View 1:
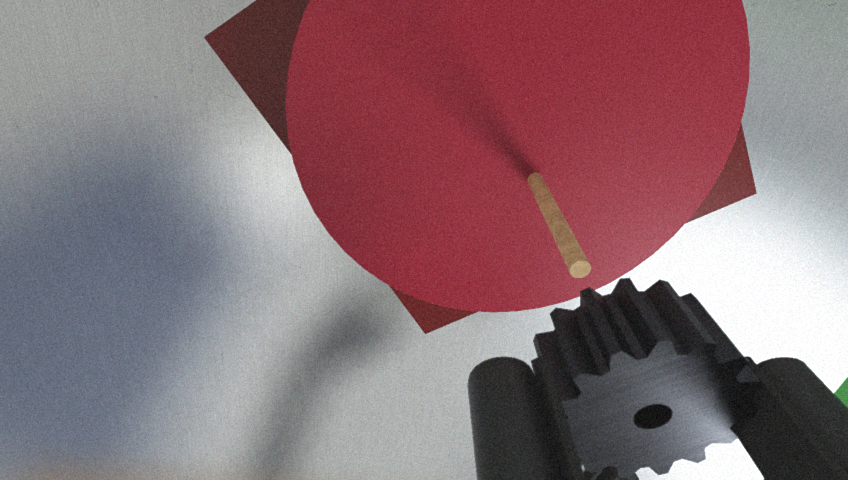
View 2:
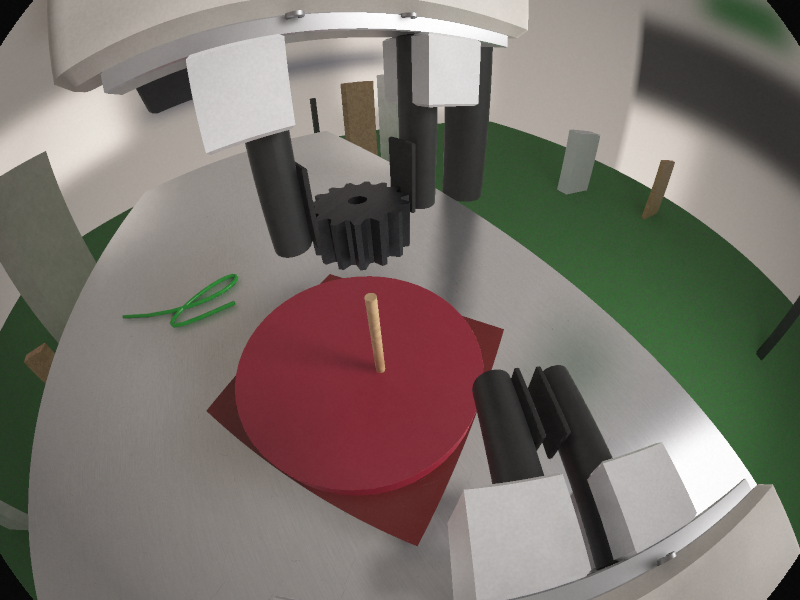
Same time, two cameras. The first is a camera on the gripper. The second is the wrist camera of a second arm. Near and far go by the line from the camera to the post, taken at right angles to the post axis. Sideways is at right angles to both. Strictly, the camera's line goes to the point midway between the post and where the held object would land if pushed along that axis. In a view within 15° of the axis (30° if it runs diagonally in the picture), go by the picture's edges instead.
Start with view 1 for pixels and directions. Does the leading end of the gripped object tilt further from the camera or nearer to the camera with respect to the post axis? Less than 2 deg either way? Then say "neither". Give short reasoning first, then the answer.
Leading end at [618, 348]
10 mm back along its center line: [636, 384]
If it were straight, that would be at [636, 384]
The difference has a component of 0.0 px further from the camera
At about 3.44 px/mm, that's 0.0 / 3.44 = 0.0 mm
Its tail end leans asin(0.0 / 10) = 0° that way
Answer: neither
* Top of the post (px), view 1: [580, 269]
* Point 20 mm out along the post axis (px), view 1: [604, 318]
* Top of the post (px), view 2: [370, 296]
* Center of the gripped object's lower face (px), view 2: [362, 240]
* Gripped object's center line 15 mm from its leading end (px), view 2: [358, 206]
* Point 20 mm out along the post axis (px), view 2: [366, 261]
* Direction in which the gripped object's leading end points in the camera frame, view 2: [0.03, 0.72, 0.69]
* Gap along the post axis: 30.1 mm
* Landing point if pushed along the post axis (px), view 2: [369, 297]
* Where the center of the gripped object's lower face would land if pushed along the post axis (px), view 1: [578, 268]
